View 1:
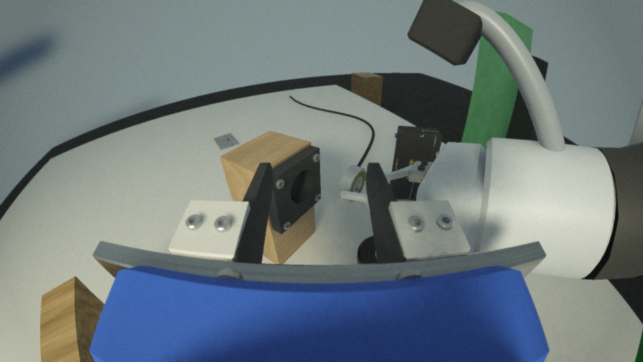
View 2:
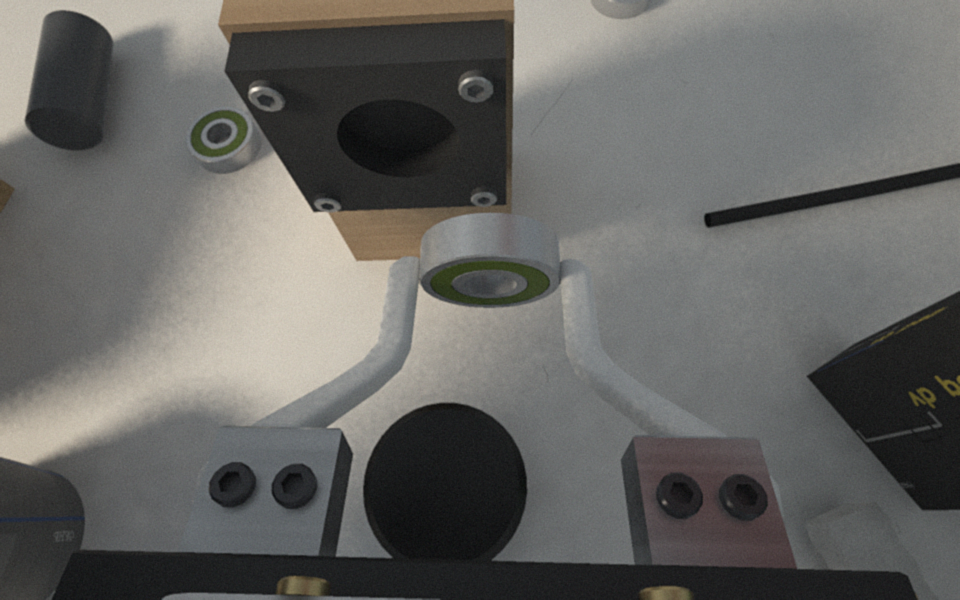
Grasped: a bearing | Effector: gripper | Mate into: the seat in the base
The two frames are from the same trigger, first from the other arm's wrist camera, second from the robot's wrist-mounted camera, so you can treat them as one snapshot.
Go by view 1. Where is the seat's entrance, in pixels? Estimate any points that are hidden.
(302, 186)

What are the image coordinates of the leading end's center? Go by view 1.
(348, 181)

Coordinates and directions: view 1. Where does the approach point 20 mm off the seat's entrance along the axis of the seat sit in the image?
(325, 196)

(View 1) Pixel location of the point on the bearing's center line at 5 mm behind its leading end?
(354, 184)

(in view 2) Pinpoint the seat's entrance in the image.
(399, 142)

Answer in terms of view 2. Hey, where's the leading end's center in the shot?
(489, 246)

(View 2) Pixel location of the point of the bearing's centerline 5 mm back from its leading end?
(489, 271)

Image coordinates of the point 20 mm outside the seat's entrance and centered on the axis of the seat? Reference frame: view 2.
(395, 226)

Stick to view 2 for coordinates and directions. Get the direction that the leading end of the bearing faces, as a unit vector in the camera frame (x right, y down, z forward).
[0.00, -0.94, 0.34]

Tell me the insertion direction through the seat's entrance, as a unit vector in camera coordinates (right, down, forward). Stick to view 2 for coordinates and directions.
[-0.02, -0.93, 0.37]

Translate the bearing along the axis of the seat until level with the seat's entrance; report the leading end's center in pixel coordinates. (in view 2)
(486, 125)

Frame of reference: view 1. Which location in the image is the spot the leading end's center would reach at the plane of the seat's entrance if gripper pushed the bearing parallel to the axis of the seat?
(317, 170)

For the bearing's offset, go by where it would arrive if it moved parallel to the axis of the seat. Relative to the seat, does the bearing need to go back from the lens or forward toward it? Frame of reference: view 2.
Back from the lens, 6.2 mm.

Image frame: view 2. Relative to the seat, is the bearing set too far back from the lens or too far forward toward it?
Too far forward toward the lens, 6.2 mm.

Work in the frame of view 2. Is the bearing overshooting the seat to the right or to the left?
right

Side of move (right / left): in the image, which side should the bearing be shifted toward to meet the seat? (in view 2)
Left
